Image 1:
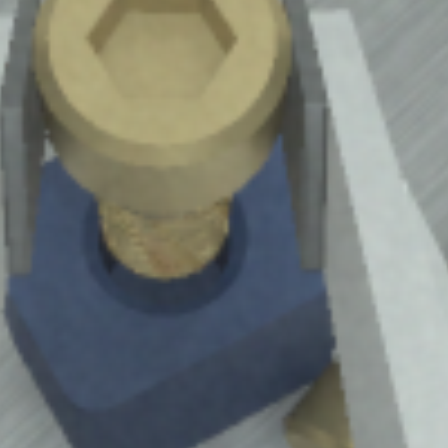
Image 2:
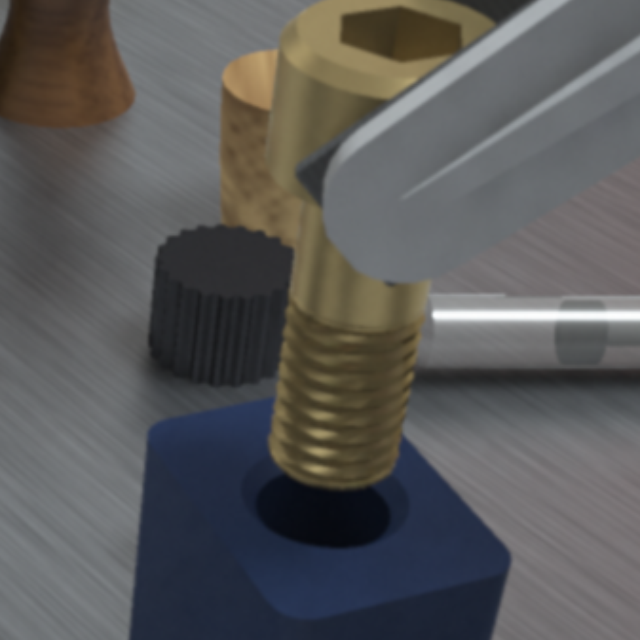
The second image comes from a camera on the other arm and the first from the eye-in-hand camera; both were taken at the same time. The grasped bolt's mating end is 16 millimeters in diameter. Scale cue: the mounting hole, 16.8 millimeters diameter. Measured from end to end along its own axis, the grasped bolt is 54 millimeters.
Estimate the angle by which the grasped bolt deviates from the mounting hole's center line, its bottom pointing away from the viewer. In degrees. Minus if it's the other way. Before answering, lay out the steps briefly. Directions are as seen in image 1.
If it were straight, the grasped bolt would be seen about 18° from end-on
It's seen about 19° from end-on
Its top leans 19 - 18 = 1° away from the viewer, so its bottom points toward the viewer
=> -1

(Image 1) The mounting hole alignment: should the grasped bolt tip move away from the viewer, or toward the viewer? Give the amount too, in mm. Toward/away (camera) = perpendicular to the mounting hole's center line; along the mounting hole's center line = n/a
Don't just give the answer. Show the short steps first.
Image 1: bottom at [164, 220], mounting hole at [165, 236]
Image 2: bottom at [332, 454], mounting hole at [325, 496]
Let g be the gap along the axis, d the offset away from image 1's camera, and s the offset to the right in image 1
s ≈ 0.0 mm
In image 1 it looks 2.0 mm out along the axis: 0.31 g + 0.95 d = 2.0
In image 2 it looks 5.1 mm out along the axis: 0.81 g - 0.06 d + 0.59 s = 5.1
Solving: g = 6.3 mm, d = 0.0 mm
=> 0.0 mm

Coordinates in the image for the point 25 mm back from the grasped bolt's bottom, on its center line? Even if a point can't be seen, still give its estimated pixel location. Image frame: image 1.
[163, 146]

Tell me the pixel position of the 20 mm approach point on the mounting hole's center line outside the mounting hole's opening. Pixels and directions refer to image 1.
[164, 182]

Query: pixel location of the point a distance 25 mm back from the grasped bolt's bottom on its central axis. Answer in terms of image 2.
[361, 274]

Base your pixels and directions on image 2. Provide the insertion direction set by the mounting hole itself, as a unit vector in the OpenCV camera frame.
[-0.03, 0.76, 0.66]

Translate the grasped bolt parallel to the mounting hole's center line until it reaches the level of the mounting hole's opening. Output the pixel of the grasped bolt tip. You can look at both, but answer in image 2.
[325, 496]

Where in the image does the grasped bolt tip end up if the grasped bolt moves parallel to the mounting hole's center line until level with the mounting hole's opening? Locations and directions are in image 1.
[165, 236]

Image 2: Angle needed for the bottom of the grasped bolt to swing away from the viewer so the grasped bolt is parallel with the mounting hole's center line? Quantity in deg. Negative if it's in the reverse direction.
0
